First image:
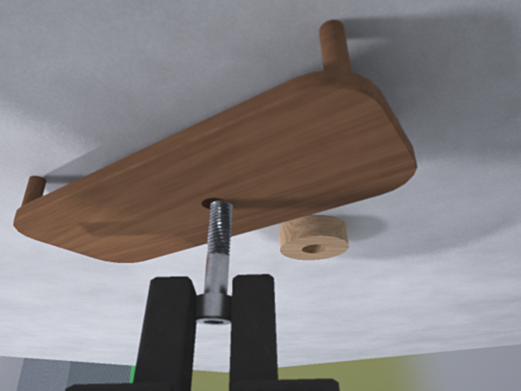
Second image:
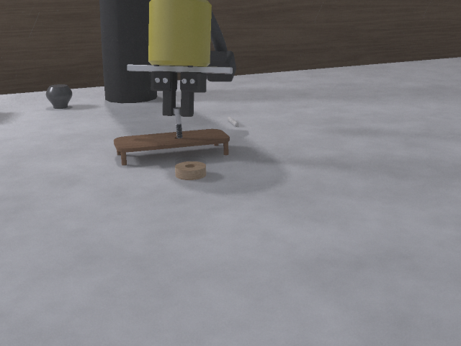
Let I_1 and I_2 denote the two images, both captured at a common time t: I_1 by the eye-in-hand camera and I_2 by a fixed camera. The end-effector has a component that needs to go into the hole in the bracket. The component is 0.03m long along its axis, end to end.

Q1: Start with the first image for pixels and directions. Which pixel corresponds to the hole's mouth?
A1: (214, 203)
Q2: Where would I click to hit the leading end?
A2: (221, 205)
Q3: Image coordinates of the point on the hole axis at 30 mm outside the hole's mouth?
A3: (210, 319)
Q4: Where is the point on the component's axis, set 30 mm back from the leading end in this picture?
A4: (213, 320)
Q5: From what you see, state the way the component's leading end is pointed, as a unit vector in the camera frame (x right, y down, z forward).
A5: [0.02, -0.88, 0.47]
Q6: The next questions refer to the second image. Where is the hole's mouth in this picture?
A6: (178, 137)
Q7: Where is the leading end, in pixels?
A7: (179, 137)
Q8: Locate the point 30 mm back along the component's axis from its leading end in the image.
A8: (177, 108)
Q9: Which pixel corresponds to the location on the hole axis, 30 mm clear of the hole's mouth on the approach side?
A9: (176, 108)
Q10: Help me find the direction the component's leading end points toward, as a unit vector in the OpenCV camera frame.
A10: [0.05, 0.95, 0.31]
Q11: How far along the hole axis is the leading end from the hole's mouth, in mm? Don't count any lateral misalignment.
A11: 0.3 mm
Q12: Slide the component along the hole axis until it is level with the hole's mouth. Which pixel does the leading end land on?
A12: (179, 138)
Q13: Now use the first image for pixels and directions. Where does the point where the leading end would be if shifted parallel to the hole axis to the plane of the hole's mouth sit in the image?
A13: (221, 204)
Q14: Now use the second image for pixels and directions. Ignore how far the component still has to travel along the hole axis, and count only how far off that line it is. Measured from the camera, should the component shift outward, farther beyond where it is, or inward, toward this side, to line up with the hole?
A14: Outward
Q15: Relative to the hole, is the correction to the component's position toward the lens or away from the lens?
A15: Away from the lens
